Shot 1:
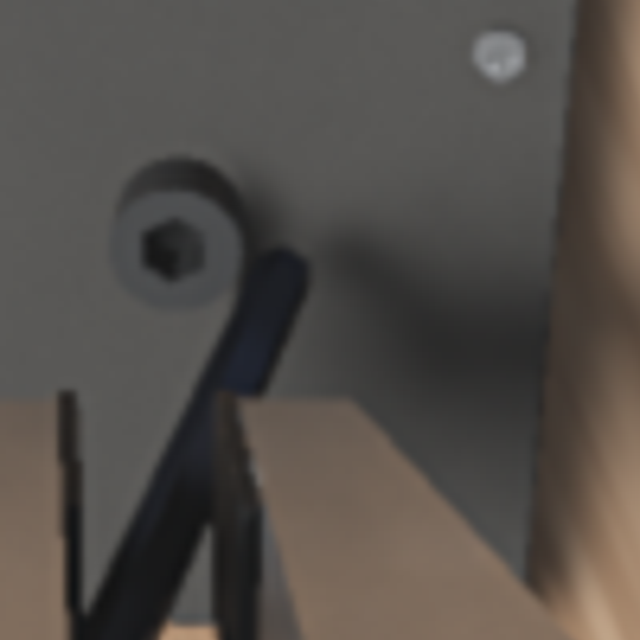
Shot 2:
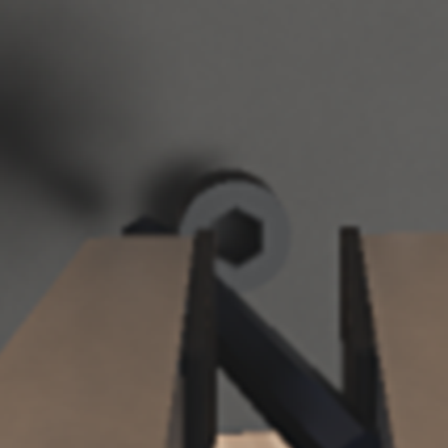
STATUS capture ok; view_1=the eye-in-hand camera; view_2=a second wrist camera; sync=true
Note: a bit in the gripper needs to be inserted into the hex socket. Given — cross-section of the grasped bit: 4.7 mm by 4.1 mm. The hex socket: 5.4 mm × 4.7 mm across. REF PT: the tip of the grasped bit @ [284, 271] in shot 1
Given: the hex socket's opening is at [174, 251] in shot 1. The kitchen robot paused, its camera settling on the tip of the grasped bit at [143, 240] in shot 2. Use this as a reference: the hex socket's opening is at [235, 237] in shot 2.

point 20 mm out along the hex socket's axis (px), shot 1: [155, 369]
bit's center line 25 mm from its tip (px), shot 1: [216, 420]
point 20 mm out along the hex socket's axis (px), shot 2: [260, 291]
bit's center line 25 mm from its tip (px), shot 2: [209, 309]
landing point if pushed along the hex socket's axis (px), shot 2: [142, 236]
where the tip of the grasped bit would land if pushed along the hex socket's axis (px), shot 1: [285, 262]

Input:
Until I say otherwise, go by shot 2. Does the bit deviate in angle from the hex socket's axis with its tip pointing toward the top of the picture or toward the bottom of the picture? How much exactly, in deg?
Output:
0°

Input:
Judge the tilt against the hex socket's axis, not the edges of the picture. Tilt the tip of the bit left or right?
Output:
Right

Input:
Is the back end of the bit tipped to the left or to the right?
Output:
right

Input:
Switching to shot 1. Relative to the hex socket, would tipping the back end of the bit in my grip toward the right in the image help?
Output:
Yes
